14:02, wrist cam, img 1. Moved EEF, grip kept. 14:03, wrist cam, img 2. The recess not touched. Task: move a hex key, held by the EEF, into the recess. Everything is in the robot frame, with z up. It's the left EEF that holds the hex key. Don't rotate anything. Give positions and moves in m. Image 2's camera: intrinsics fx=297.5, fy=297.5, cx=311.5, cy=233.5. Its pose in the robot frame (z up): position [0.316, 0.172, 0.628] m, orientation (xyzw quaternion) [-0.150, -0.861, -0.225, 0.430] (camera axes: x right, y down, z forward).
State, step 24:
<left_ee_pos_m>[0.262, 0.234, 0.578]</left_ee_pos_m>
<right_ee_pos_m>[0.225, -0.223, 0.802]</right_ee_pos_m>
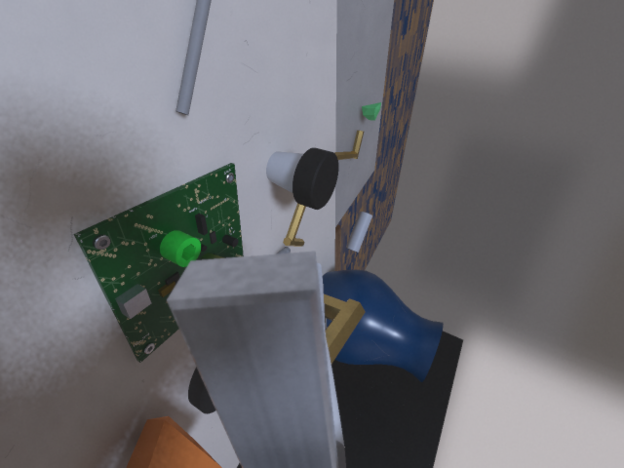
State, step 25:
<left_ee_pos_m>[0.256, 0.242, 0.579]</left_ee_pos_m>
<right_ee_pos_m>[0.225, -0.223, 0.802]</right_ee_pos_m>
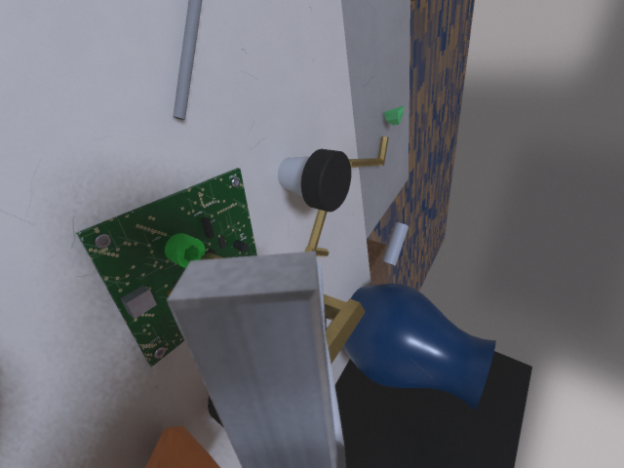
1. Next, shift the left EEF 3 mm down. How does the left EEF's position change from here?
[0.000, 0.000, -0.003]
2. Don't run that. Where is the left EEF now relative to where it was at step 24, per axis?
[-0.006, 0.008, 0.001]
